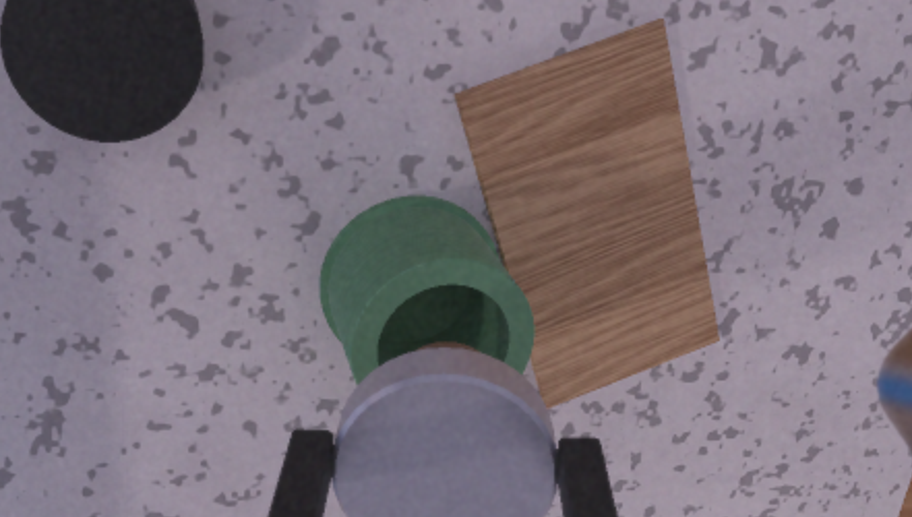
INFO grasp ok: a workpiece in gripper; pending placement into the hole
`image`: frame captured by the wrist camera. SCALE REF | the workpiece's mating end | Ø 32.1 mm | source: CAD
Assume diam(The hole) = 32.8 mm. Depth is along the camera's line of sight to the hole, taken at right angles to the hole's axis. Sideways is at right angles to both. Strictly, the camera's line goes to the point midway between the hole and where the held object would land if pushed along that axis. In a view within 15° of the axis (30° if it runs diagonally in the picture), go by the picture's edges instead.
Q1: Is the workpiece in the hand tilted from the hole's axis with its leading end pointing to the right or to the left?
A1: Right
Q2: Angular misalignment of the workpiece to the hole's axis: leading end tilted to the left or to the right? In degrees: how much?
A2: Right, 13 degrees
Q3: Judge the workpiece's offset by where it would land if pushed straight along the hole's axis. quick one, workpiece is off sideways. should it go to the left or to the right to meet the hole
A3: to the right
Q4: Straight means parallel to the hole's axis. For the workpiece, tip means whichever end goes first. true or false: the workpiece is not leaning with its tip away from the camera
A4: false
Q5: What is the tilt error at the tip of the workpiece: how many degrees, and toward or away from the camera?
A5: 8° away from the camera
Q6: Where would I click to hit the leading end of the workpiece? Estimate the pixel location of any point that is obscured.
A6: [446, 389]
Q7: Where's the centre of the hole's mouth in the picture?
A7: [444, 346]
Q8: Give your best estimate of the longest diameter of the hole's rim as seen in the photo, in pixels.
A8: 136 px
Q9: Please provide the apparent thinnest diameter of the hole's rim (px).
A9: 115 px
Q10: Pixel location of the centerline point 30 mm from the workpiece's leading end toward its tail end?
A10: [444, 463]
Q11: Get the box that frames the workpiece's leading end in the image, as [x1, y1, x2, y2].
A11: [393, 341, 500, 435]
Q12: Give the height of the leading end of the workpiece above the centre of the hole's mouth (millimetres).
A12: 14.3 mm
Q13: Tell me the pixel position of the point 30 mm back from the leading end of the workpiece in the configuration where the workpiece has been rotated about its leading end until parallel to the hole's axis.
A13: [484, 464]
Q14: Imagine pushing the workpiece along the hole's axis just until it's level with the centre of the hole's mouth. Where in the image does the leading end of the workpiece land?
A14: [431, 359]
